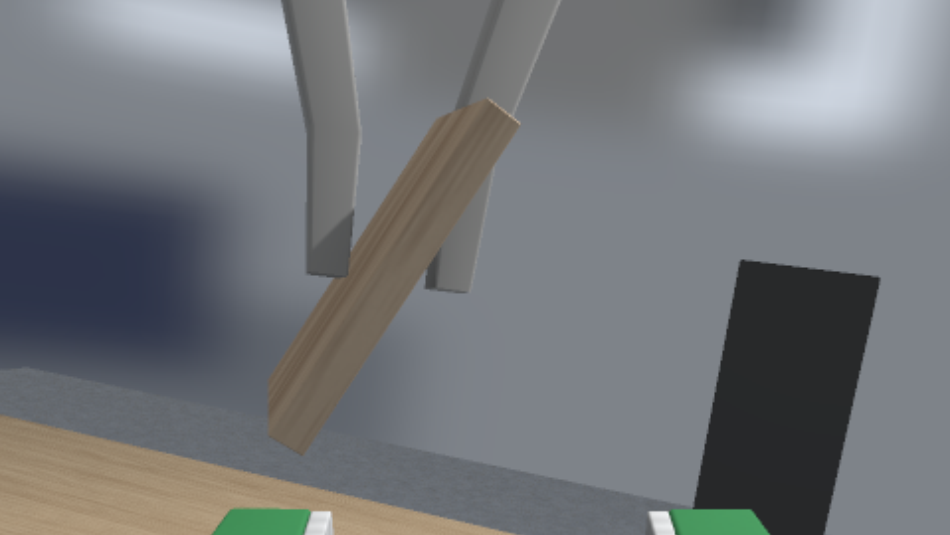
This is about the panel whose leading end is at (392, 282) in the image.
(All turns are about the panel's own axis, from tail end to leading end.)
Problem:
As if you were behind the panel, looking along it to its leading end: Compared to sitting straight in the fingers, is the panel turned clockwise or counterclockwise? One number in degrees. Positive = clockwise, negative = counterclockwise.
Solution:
-27

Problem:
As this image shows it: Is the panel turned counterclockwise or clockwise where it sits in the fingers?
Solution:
clockwise

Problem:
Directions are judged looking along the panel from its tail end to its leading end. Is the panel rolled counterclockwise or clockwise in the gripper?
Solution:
counterclockwise

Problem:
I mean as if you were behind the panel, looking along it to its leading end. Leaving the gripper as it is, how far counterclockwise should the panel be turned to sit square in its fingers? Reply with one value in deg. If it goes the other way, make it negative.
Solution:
-27
